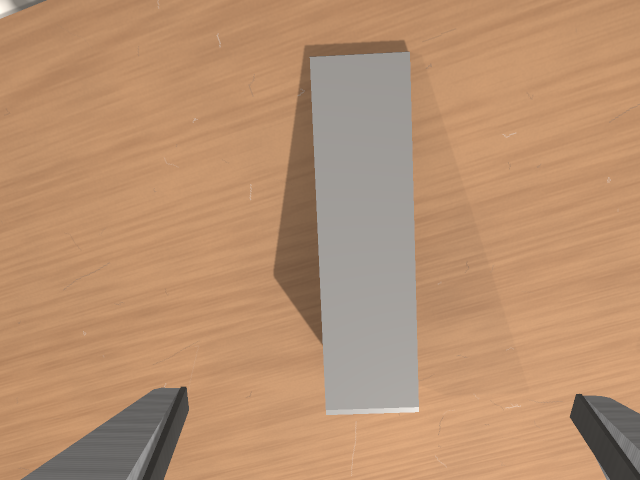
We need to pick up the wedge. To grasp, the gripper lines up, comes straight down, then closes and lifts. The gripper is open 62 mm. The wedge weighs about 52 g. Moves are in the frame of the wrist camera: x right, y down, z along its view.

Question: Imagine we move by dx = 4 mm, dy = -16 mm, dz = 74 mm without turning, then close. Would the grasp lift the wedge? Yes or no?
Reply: Yes

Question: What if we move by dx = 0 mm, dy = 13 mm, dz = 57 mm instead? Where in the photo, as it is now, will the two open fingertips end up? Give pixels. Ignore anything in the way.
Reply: (243, 379) and (465, 383)

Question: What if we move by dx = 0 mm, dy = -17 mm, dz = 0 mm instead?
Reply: (188, 294) and (572, 301)
